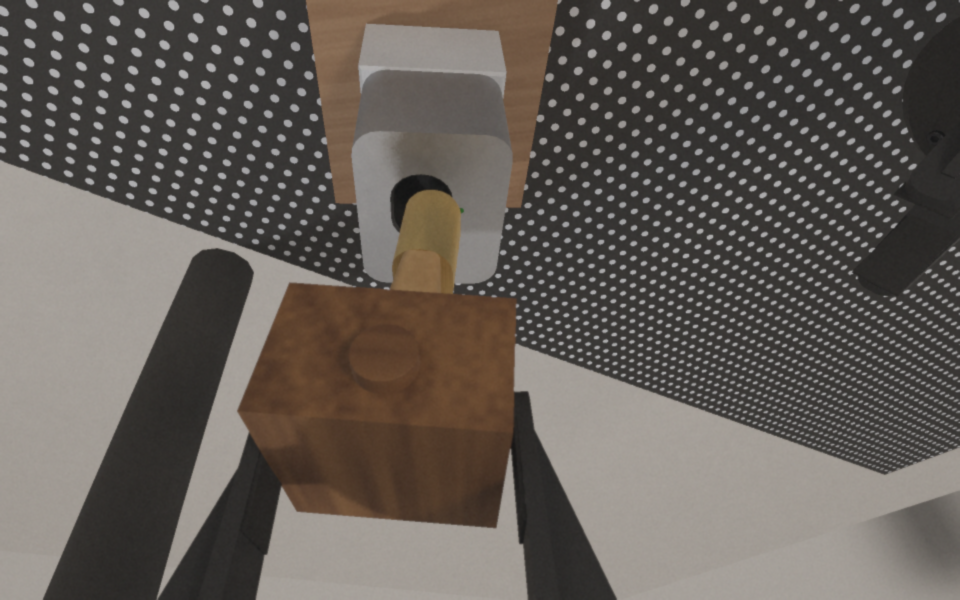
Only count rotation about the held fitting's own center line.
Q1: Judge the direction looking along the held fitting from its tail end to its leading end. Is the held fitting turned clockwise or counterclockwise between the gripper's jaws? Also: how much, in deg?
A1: clockwise, 3°
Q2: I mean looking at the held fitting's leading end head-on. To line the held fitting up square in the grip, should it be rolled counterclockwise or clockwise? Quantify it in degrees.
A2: clockwise, 3°
